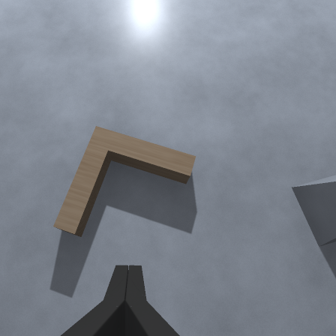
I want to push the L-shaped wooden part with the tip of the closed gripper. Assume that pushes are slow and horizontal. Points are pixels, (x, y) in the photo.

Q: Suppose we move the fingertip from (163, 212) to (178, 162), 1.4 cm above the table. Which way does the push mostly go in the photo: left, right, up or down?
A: up

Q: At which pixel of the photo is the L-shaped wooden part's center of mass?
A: (116, 170)

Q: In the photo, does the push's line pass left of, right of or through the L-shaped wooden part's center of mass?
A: Right of it

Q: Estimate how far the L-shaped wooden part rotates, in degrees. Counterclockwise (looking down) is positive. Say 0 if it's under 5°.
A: 16
